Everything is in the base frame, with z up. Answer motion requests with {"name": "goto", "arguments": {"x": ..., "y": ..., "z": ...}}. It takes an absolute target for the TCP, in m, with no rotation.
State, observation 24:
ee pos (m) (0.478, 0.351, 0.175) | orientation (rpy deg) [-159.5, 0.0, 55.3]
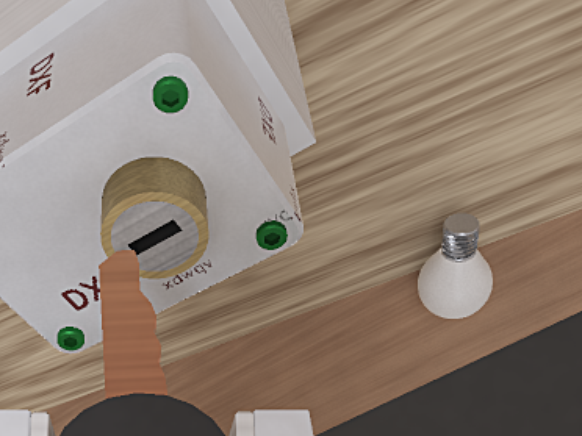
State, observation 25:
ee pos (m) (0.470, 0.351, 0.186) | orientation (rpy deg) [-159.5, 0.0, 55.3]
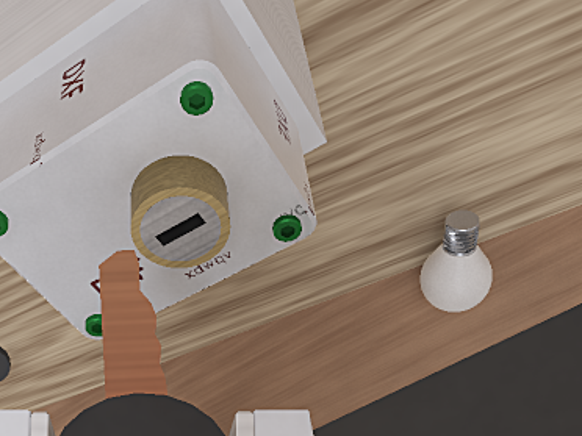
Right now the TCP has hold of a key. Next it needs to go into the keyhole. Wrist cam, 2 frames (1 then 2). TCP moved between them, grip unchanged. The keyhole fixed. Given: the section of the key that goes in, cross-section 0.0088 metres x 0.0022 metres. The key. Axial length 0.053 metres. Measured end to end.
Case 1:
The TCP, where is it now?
(0.470, 0.351, 0.186)
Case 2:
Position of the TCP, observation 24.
(0.478, 0.351, 0.175)
